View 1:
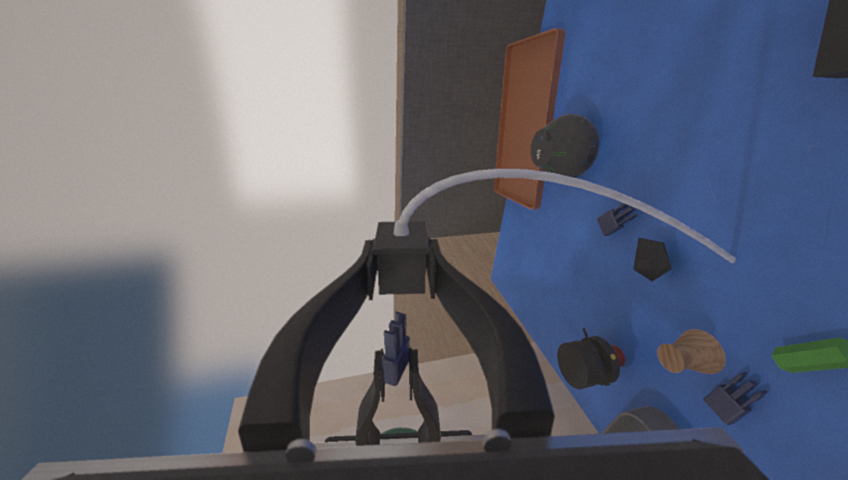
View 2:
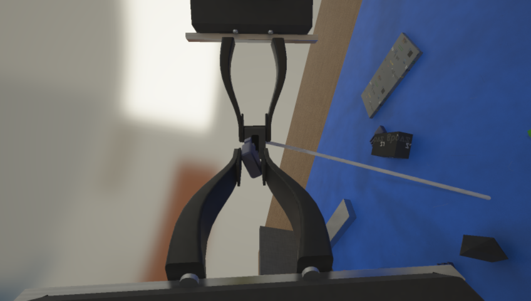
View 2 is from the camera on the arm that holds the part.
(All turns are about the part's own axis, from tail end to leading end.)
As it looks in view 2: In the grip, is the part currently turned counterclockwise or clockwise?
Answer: counterclockwise
